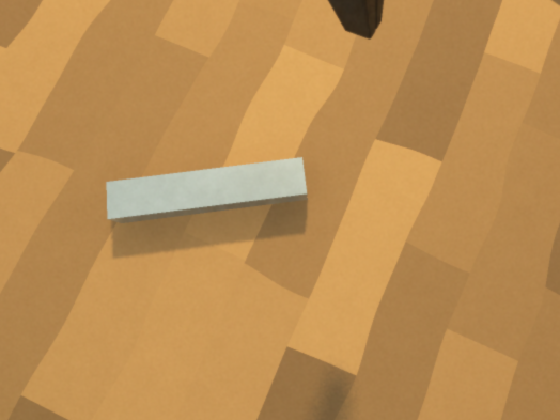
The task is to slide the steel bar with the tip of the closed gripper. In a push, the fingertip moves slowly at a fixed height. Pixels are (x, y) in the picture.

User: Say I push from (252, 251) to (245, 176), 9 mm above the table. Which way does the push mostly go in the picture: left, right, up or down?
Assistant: up

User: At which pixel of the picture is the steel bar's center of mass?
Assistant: (210, 190)

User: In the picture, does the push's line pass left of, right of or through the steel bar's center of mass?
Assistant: Right of it

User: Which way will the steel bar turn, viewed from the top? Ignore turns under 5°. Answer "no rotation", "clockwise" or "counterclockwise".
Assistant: counterclockwise
